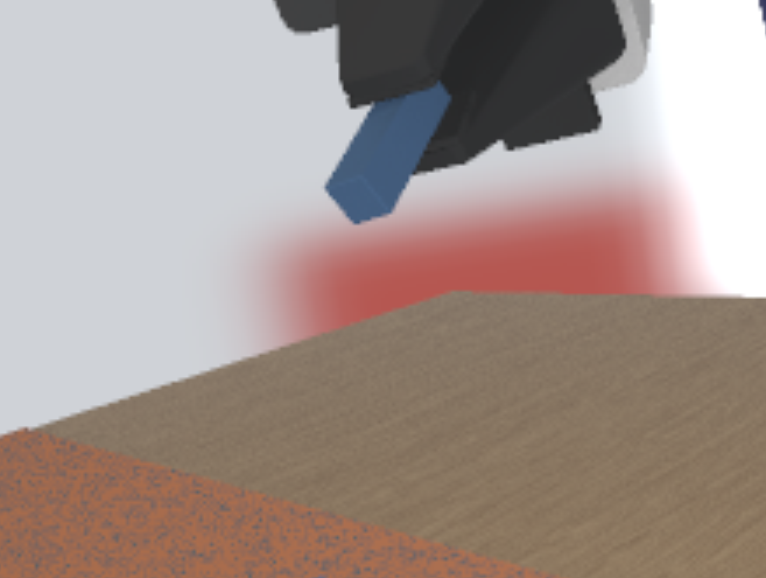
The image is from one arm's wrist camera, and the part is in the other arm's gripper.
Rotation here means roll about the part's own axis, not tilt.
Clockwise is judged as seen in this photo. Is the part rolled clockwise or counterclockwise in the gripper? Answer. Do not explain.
counterclockwise
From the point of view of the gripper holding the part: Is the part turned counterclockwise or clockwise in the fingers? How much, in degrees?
clockwise, 11 deg
